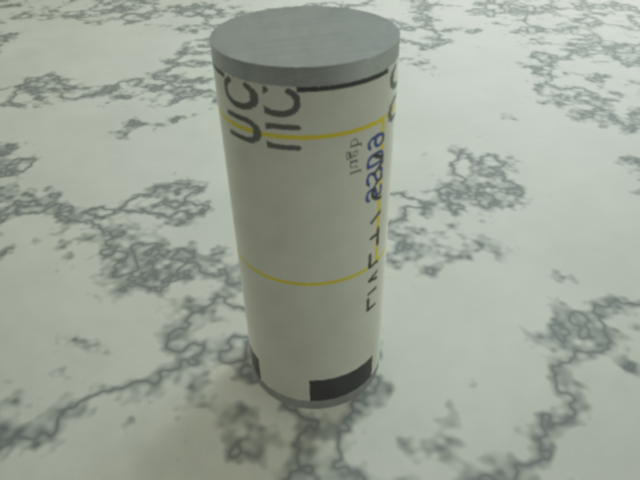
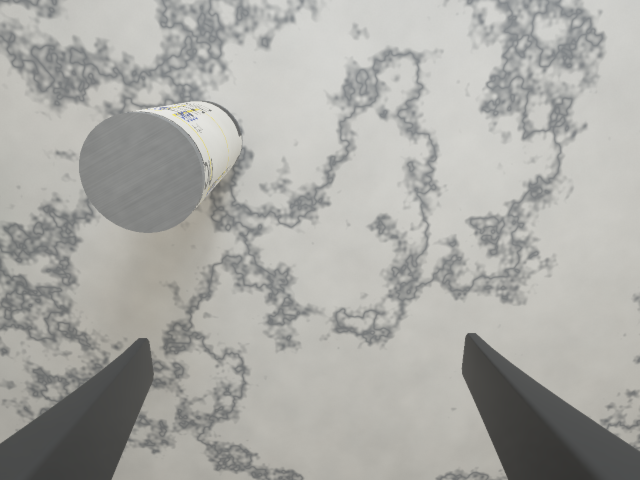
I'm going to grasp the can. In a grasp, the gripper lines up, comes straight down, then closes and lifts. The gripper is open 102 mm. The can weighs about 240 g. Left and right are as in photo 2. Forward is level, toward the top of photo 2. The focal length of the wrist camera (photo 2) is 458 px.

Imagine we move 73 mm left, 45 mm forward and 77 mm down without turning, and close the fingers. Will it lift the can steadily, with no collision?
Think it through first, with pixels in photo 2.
Open fingertips: (28, 175) and (257, 173)
Their height above the table: 128 mm
Way in: clear.
The fingers overlap it by 6 mm from their tips.
Width at the pads: 52 mm
Once gripped, the pads press on it head-on.
Weight: about 240 g
Center of mass: (181, 152), 1 mm horizontally from the middle of where it's gripped
The pads can hold that.
Answer: Yes

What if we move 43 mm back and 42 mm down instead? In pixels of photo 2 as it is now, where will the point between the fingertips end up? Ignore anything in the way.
(309, 386)

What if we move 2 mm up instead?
(309, 359)

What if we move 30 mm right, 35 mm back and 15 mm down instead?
(388, 411)

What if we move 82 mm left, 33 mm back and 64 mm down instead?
(136, 342)
